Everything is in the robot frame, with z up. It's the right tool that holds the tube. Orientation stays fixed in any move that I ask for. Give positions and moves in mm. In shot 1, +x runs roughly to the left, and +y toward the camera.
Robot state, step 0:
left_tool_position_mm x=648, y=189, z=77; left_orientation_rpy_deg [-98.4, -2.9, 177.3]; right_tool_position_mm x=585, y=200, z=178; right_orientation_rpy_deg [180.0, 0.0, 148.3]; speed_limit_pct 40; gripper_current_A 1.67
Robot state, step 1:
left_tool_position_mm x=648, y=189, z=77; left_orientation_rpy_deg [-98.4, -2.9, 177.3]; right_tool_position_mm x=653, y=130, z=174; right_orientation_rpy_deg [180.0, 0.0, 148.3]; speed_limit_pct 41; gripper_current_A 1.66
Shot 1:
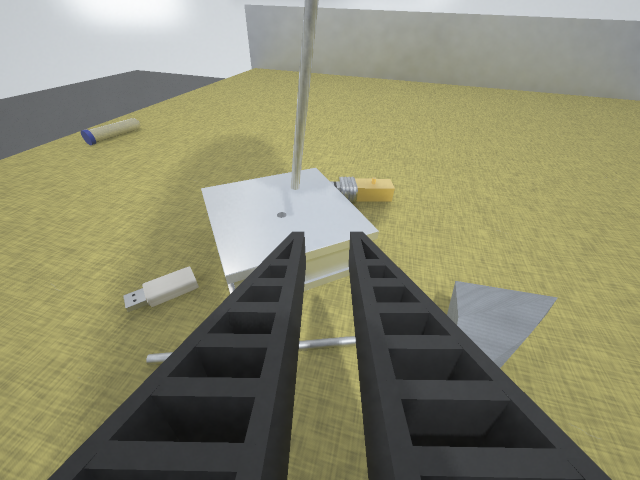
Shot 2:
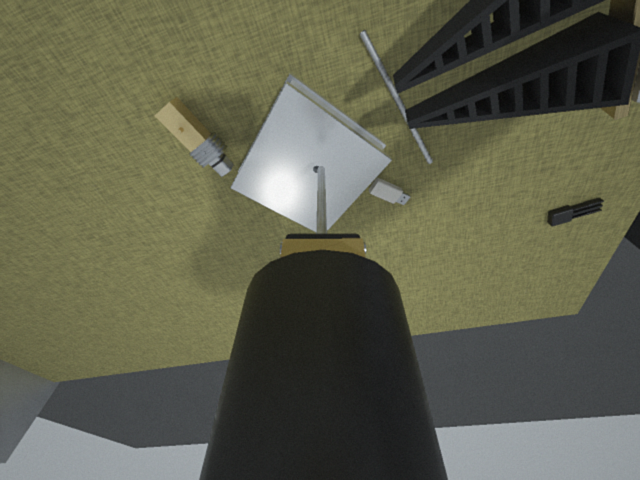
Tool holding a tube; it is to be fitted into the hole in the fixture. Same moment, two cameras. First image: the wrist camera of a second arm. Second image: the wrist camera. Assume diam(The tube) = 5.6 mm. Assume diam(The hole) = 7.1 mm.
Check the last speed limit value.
41%
